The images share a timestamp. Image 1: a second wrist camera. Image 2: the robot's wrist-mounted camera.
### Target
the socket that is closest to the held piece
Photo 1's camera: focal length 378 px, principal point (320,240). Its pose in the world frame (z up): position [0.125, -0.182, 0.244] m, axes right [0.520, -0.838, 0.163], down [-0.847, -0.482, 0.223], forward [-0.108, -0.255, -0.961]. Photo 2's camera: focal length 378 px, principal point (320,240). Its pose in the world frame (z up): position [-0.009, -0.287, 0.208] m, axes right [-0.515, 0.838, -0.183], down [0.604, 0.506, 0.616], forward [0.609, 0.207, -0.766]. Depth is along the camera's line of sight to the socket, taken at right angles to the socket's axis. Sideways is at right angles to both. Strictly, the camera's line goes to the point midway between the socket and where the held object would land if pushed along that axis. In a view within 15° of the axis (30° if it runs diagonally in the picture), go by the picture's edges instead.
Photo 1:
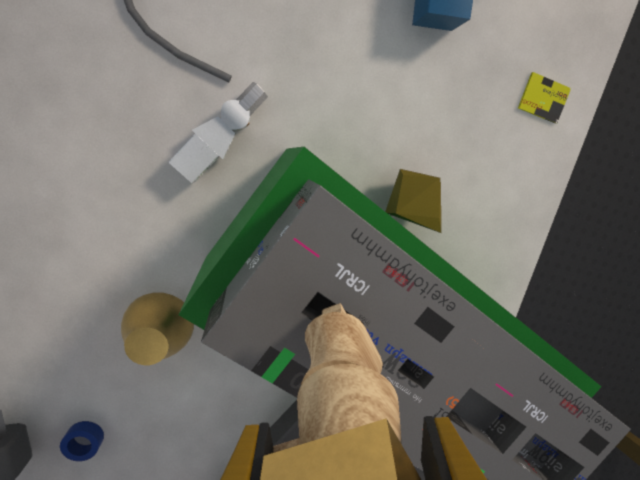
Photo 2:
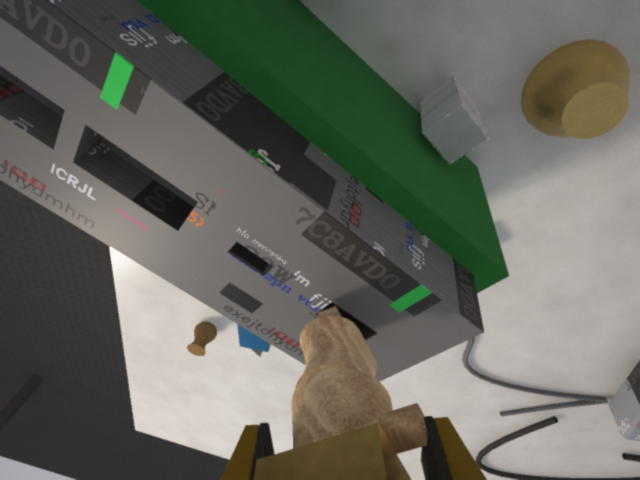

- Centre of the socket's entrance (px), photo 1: (332,318)
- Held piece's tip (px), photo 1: (342,324)
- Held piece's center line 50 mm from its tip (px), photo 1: (351,459)
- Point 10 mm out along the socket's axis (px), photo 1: (338,330)
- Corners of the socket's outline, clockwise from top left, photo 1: (317,292), (362,323), (347,342), (301,312)
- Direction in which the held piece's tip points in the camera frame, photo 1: [0.01, -0.44, 0.90]
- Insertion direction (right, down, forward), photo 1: [-0.16, -0.22, 0.96]
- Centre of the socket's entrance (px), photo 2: (346,323)
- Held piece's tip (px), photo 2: (337,327)
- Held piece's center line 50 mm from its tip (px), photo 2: (344,462)
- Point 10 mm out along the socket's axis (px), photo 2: (343,346)
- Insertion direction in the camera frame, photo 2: [0.18, -0.62, 0.77]
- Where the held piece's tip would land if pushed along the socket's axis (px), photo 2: (339,320)
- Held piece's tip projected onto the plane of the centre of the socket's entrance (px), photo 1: (340,320)
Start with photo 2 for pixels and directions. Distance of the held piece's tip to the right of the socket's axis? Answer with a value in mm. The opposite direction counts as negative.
-2.9
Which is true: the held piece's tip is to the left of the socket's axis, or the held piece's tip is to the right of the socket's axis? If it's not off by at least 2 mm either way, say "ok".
Left
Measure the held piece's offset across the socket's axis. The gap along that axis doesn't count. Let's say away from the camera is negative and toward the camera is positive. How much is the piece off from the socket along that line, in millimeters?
+1.0 mm
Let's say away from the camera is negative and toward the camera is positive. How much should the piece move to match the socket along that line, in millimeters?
-1.0 mm
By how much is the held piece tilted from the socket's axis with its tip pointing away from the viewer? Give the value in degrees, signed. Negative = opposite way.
14
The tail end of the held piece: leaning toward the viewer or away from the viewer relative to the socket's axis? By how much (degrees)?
Toward, 14 degrees
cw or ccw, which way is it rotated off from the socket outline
cw
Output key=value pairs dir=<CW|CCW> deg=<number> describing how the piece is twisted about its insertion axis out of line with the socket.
dir=CW deg=26
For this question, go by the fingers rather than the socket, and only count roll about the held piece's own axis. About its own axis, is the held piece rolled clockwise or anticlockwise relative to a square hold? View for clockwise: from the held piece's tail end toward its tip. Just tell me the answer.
Anticlockwise
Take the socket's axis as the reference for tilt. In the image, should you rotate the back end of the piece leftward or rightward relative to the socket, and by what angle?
Leftward, 9°
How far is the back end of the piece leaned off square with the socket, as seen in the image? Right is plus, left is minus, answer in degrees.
9°
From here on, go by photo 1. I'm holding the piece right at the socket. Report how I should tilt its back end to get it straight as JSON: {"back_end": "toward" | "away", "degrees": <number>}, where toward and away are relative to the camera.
{"back_end": "toward", "degrees": 8}
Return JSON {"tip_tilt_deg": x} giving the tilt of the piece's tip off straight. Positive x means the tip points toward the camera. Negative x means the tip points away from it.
{"tip_tilt_deg": 8}
